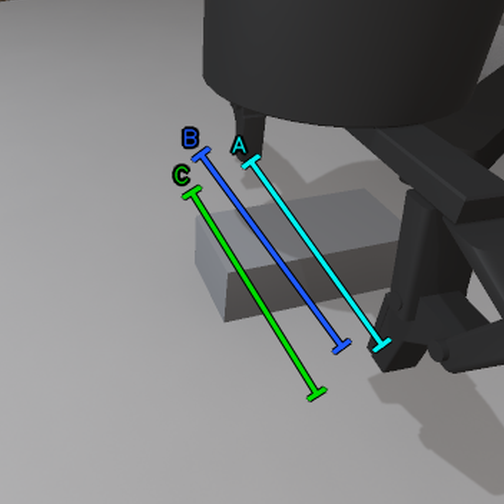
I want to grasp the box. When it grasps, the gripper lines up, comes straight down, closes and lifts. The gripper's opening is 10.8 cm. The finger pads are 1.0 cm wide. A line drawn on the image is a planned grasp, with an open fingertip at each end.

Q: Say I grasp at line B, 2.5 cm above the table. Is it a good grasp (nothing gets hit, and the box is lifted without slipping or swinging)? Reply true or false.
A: false
